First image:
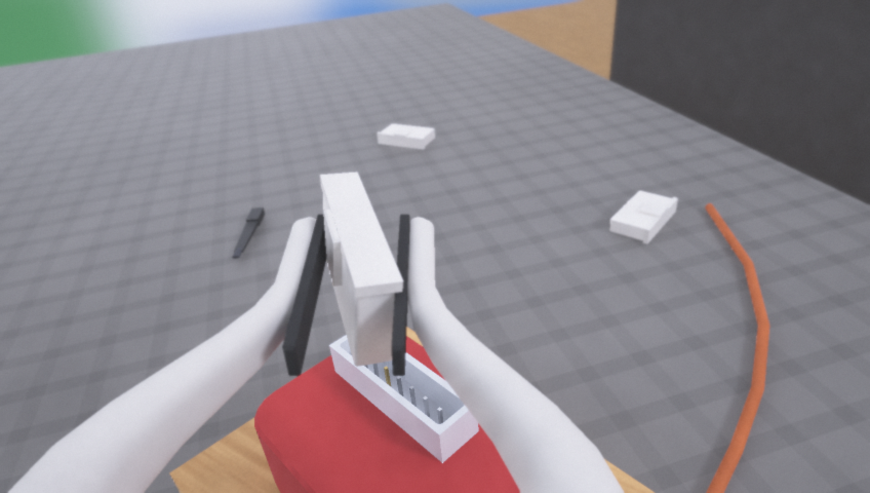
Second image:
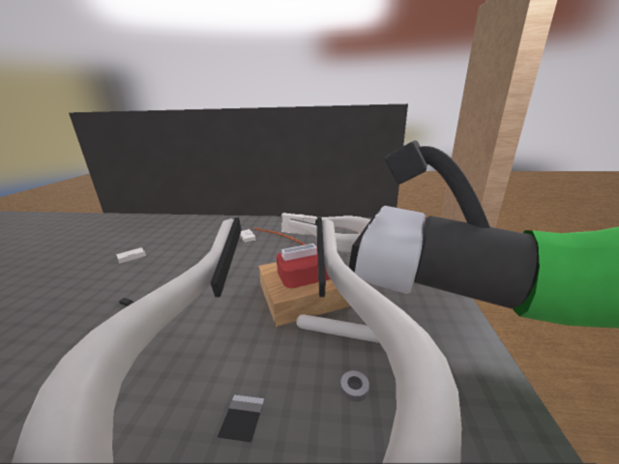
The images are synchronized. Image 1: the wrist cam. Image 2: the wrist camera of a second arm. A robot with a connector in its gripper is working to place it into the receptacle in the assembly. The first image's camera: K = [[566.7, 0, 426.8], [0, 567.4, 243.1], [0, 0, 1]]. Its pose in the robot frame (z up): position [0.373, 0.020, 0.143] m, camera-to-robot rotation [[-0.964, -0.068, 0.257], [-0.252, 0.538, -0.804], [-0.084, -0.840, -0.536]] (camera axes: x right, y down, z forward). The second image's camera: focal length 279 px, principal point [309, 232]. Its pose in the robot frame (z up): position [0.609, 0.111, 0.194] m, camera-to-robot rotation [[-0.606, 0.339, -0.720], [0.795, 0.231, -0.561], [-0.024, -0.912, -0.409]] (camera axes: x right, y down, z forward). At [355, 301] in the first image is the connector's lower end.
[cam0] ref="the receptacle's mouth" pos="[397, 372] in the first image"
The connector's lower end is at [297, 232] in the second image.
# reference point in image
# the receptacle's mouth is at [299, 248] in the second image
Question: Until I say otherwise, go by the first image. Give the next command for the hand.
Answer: Swing the connector's rear end 8.9° to the left and 4.8° away from the viewer, pivoting on its lower end. Twist it 25.8° anticlockwise, as seen from its rear end. Move the connector 6 mm to the right and 1 mm away from the viewer. Then slide it straight in.

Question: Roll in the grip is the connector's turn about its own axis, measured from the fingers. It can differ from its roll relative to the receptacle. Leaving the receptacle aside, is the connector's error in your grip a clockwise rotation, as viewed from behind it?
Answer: No

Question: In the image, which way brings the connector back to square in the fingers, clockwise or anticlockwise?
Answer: clockwise

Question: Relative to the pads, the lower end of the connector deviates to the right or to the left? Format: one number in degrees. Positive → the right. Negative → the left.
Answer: -4.8
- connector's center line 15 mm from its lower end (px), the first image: [356, 236]
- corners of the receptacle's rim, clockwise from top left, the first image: [338, 345], [363, 328], [466, 403], [439, 425]
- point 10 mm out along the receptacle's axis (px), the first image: [392, 336]
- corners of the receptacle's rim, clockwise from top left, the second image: [283, 249], [312, 244], [315, 247], [285, 252]
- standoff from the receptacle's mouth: 21 mm
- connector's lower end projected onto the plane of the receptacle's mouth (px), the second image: [298, 251]
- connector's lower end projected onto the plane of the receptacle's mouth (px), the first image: [370, 380]
